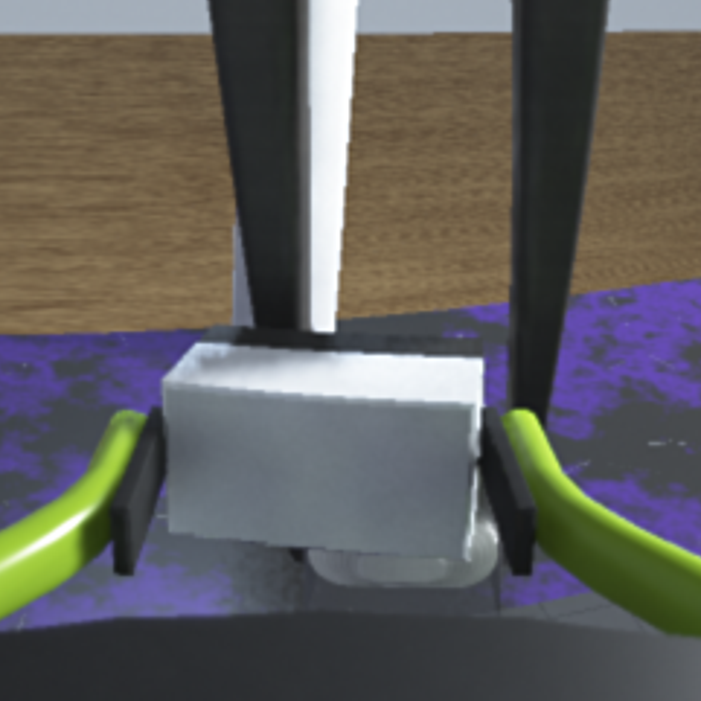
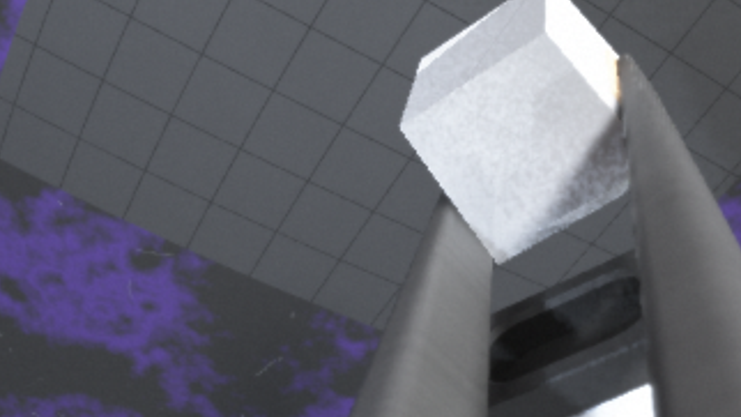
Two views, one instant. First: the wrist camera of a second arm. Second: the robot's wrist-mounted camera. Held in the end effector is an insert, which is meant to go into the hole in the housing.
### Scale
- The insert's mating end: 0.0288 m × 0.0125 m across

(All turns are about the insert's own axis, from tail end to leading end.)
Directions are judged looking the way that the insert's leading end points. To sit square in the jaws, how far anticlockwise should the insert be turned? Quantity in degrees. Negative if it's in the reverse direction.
0.0

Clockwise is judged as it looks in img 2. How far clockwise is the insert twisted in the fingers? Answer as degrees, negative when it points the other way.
0.0
